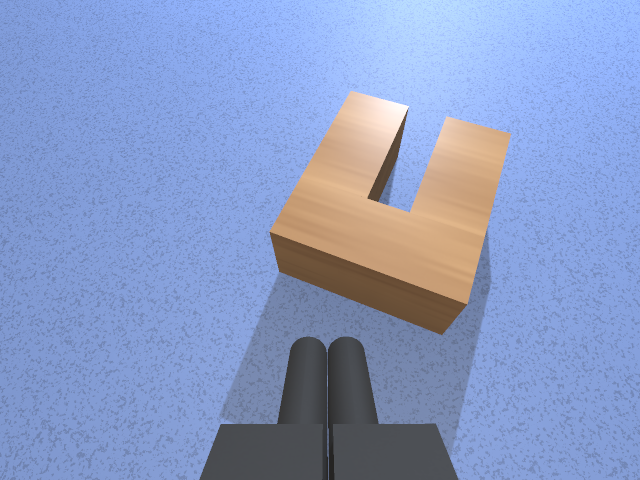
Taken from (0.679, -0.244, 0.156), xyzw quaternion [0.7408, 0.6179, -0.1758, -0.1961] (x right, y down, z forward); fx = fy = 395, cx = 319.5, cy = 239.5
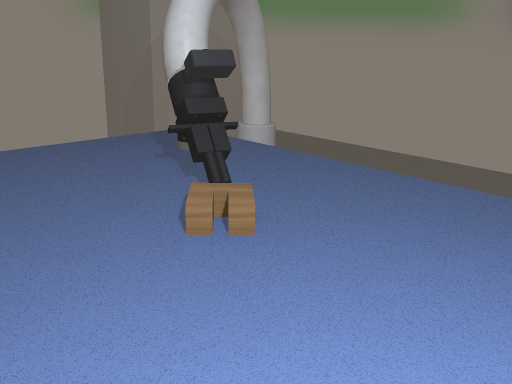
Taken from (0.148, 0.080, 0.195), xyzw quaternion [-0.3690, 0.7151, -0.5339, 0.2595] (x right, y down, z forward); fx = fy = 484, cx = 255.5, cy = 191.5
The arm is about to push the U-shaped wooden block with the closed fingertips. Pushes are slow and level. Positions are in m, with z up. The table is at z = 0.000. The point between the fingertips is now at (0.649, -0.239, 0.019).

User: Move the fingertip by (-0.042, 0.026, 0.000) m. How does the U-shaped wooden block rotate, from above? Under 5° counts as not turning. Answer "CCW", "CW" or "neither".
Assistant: neither
